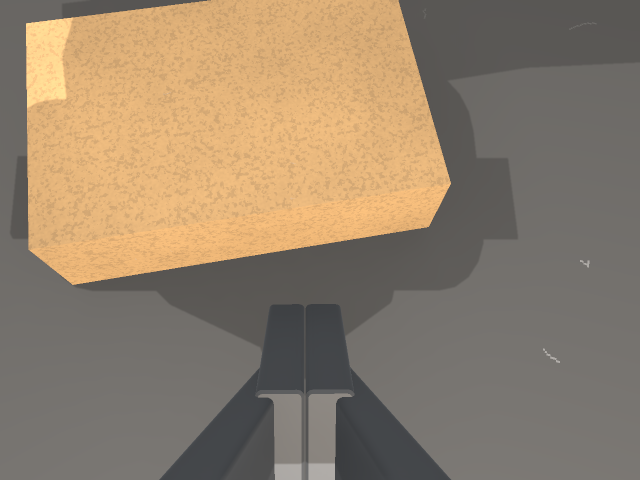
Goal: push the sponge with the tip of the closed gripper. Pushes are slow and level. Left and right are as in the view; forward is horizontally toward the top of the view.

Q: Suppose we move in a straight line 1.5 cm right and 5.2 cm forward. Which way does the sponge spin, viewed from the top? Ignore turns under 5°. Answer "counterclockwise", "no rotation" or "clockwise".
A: counterclockwise

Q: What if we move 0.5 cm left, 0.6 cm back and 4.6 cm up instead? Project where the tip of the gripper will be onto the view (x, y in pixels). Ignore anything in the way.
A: [271, 336]

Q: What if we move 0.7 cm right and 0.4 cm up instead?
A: [336, 346]

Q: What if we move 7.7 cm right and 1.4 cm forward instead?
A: [616, 296]
